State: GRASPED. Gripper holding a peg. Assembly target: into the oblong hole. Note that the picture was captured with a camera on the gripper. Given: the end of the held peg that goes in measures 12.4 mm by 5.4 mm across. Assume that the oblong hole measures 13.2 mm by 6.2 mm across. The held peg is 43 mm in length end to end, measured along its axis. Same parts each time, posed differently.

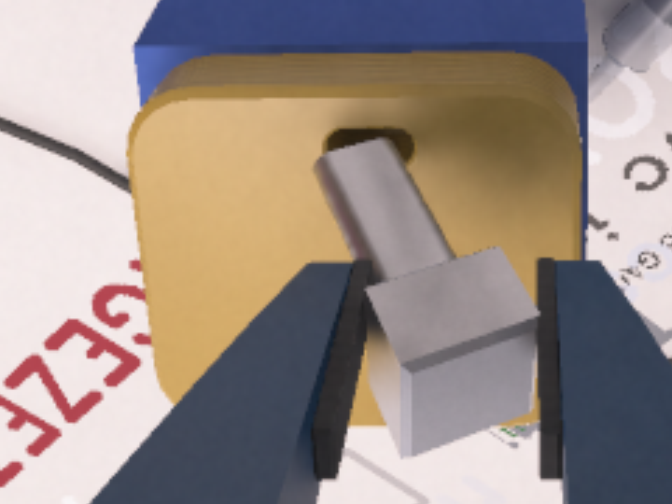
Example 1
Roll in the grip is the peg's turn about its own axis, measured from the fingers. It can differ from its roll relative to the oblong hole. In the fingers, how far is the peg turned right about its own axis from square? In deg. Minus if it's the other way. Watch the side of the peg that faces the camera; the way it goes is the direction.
+4
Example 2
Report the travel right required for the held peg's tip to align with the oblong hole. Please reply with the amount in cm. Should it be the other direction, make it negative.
+0.2
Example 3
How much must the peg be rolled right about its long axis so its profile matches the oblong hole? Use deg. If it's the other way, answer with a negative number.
0
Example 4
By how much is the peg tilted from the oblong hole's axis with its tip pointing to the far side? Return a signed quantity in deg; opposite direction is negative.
-8
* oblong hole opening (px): (369, 148)
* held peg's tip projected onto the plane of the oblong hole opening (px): (358, 143)

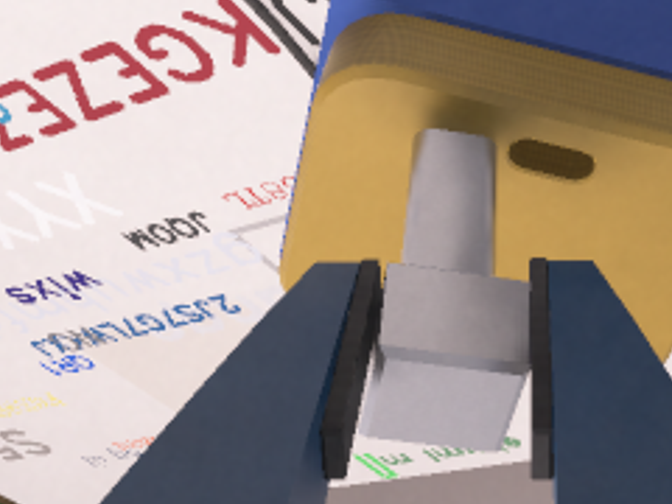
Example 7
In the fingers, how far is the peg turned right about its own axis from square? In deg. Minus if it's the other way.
+13
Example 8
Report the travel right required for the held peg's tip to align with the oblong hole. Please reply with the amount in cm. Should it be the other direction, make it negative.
+1.4
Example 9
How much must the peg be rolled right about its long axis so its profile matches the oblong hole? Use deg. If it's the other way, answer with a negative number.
+2
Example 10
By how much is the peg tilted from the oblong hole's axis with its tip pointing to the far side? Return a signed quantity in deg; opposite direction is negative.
0
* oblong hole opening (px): (551, 161)
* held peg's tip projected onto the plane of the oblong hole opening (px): (457, 128)

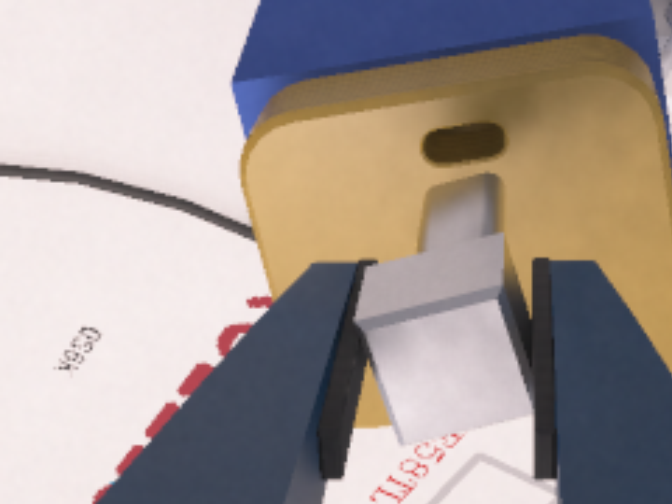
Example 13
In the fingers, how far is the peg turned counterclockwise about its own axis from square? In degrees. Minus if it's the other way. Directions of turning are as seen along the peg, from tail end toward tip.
+15
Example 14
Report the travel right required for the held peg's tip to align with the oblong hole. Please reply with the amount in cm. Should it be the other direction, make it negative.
-0.1
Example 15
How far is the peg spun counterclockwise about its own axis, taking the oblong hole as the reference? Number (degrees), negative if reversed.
+6
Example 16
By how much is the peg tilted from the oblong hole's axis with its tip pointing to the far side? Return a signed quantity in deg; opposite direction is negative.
+1
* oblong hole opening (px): (464, 144)
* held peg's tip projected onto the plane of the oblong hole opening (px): (467, 160)

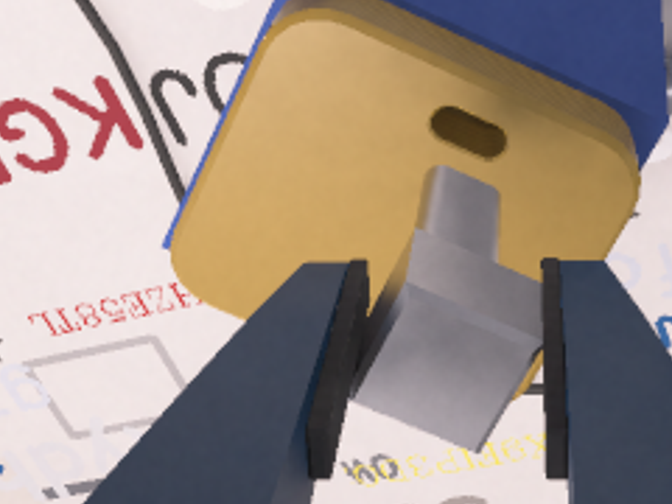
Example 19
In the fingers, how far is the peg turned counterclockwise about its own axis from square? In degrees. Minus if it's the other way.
-27
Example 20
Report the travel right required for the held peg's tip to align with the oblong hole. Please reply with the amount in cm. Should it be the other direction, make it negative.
0.0
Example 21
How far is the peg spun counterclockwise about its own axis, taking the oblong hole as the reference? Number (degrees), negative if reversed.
0
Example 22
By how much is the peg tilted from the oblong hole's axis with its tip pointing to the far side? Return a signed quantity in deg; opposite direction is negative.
0
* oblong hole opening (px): (468, 133)
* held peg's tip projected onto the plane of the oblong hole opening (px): (468, 133)

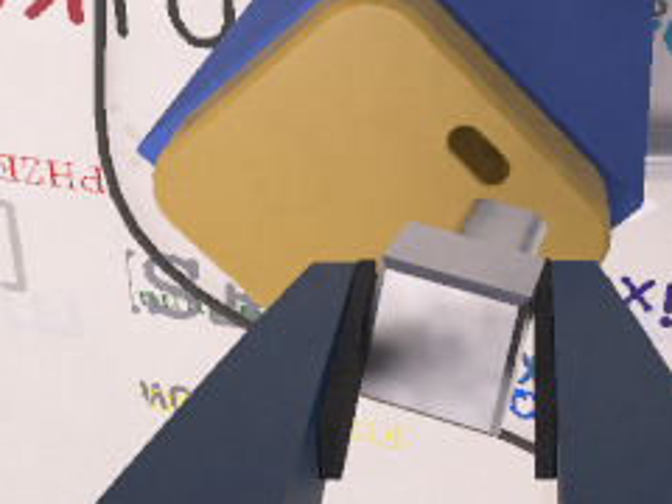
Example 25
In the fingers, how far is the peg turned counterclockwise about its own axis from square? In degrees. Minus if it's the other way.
-13
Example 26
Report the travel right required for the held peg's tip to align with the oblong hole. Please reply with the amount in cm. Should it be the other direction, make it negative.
-0.5
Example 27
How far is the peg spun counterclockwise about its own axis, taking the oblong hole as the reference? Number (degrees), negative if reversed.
+37
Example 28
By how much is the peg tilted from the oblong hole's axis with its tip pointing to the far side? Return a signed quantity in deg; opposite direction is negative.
+10
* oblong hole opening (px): (479, 156)
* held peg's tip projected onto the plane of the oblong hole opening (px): (507, 136)

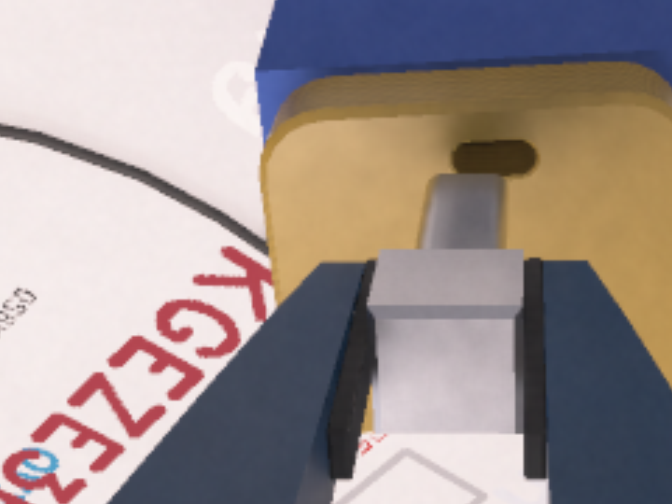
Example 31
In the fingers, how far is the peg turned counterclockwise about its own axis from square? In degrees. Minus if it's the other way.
0
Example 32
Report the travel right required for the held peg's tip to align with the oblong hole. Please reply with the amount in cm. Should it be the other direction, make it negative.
+0.4
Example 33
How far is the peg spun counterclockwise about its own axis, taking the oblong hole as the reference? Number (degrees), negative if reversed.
-2
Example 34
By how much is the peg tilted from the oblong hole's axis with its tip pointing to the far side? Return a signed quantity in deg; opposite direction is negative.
0
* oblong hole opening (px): (494, 160)
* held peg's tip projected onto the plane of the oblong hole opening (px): (467, 163)

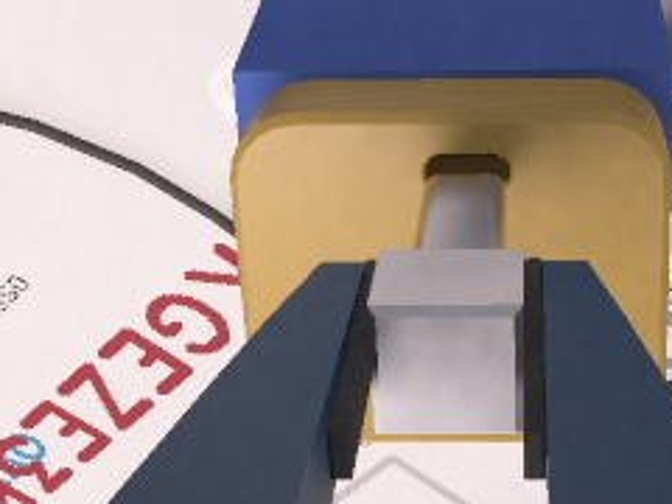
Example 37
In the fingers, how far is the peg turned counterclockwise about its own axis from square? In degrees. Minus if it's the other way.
0
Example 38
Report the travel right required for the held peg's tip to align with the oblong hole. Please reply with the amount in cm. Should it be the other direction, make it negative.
0.0
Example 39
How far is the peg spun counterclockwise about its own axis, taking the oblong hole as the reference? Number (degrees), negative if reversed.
0
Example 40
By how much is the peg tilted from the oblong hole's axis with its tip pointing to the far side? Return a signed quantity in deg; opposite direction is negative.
0
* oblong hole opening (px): (467, 173)
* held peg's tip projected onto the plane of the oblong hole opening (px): (467, 173)

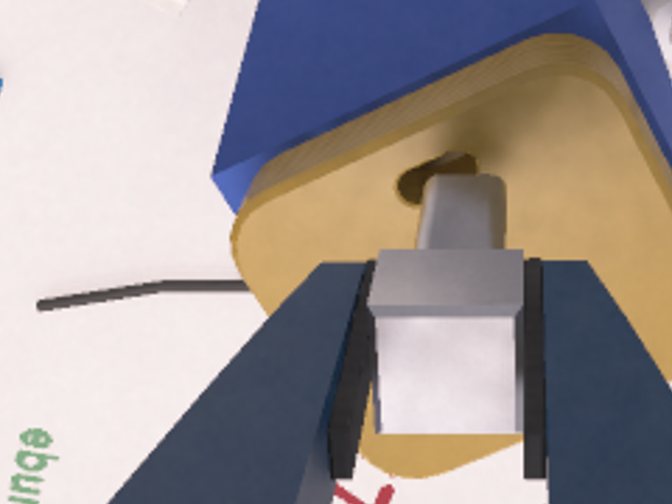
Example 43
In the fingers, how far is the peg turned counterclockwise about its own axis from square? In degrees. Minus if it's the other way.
0
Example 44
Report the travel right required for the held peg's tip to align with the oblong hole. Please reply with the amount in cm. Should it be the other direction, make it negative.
-0.4
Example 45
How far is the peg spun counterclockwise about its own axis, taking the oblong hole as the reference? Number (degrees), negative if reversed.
-26
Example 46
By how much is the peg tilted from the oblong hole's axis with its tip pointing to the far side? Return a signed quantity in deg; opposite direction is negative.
0
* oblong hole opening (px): (437, 179)
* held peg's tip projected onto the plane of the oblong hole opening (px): (467, 168)
